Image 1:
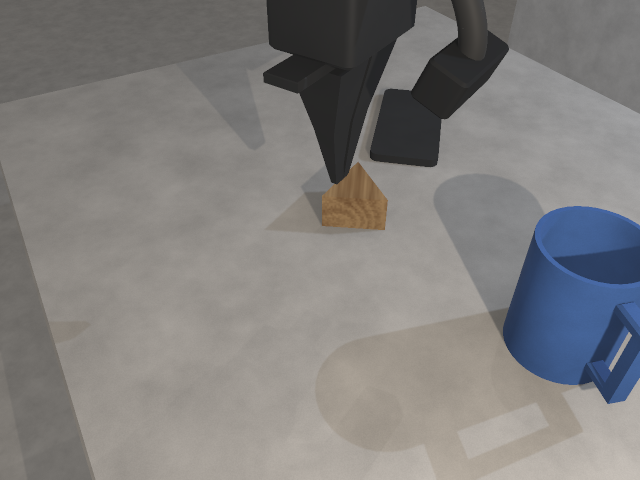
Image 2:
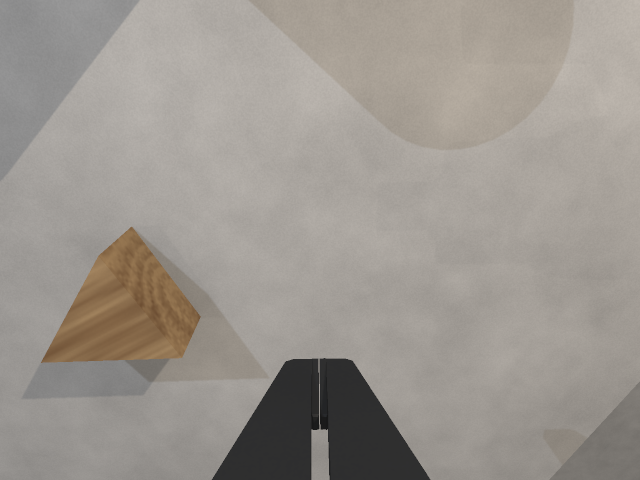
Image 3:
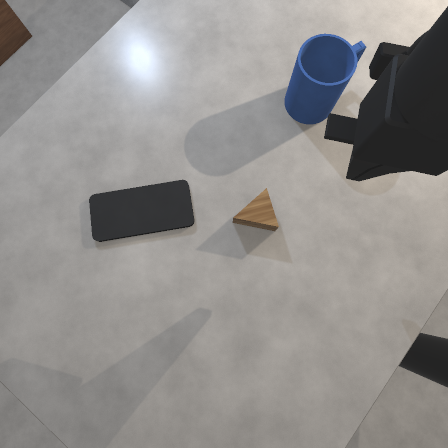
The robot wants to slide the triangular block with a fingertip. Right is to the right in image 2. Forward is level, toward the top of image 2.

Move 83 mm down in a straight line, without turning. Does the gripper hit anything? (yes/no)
no
